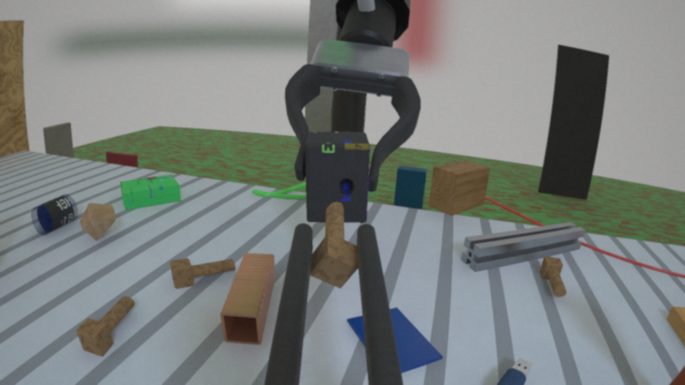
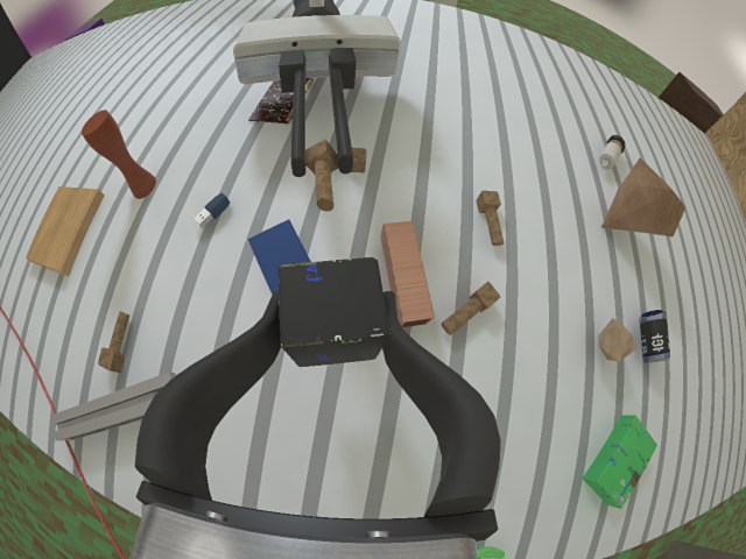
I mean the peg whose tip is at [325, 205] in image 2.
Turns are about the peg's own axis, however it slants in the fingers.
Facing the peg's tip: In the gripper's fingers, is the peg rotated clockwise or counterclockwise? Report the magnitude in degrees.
31 degrees counterclockwise
